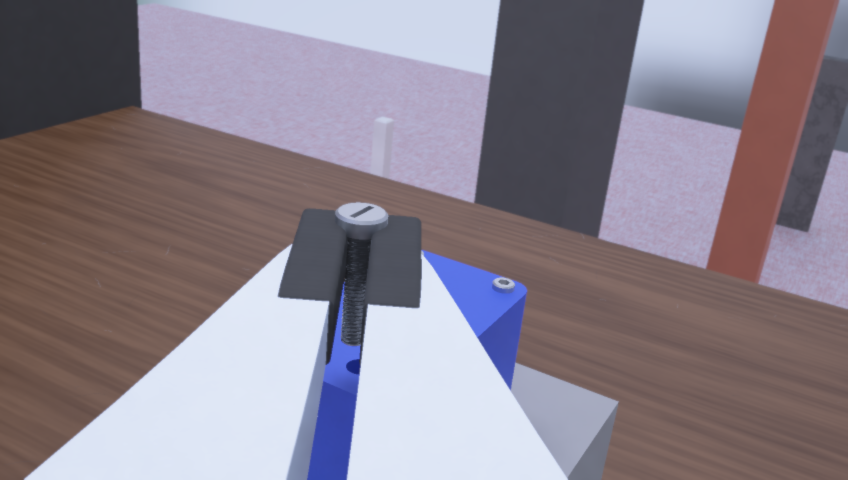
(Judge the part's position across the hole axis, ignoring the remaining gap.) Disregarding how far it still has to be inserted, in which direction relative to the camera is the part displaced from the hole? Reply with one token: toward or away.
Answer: toward
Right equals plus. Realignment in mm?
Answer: 1.7 mm
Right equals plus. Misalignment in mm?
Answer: -1.7 mm
